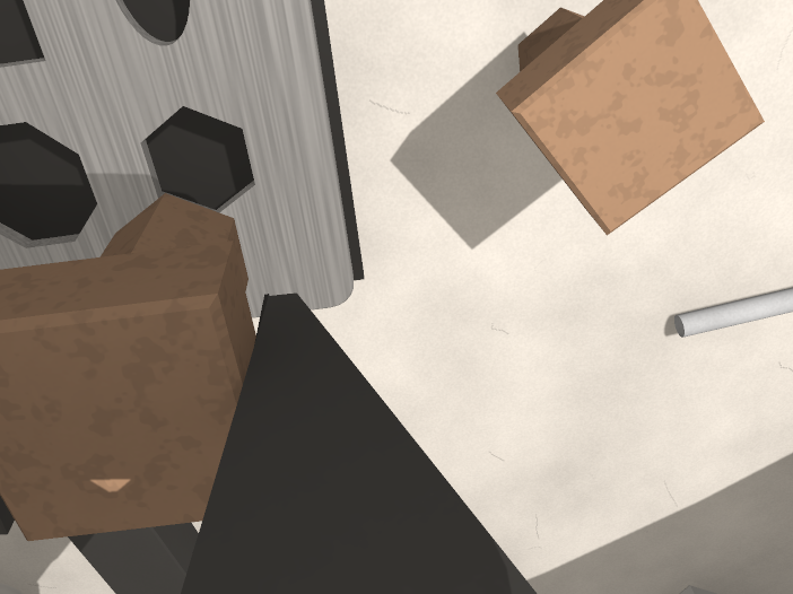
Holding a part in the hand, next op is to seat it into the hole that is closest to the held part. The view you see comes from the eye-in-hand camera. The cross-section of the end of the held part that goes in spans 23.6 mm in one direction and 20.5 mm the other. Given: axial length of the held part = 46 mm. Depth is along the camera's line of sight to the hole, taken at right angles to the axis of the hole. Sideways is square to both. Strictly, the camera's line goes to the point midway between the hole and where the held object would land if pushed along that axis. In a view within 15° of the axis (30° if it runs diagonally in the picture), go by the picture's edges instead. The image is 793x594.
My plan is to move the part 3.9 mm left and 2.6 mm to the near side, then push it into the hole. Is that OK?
Yes. It's already straight, so go ahead.

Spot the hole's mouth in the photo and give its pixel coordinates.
(199, 164)

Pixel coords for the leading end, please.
(183, 256)

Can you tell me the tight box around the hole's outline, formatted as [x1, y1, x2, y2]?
[142, 108, 253, 215]

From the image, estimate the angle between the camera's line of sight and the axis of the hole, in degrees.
22°

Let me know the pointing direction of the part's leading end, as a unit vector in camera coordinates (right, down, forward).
[-0.05, -0.53, 0.85]

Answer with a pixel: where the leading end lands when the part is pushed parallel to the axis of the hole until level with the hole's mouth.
(211, 182)
